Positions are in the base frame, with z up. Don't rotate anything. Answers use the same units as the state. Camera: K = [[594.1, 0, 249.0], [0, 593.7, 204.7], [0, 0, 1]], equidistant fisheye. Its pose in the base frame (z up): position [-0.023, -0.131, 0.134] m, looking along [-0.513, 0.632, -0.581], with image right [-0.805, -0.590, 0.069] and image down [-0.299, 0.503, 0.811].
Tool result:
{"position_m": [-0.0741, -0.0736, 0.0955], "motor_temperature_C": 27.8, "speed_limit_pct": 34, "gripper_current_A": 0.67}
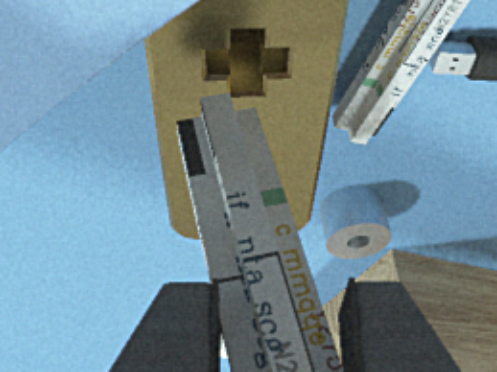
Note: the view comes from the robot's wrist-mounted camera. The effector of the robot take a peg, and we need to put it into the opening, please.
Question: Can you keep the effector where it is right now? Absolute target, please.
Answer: [-0.0741, -0.0736, 0.0955]
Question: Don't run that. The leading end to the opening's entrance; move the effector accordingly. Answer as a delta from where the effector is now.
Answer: [-0.0028, -0.0071, -0.0117]
